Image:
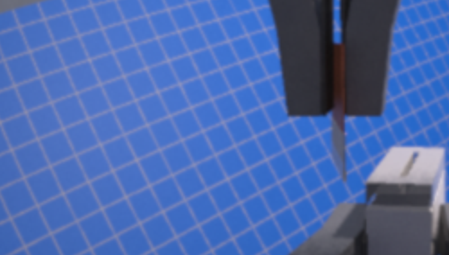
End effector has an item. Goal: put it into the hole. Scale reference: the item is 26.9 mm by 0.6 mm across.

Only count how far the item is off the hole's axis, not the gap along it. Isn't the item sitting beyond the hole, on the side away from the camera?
No

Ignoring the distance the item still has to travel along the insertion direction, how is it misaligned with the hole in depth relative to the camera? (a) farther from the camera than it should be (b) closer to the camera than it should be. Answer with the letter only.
b

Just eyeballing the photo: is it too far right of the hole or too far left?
It's too far left.
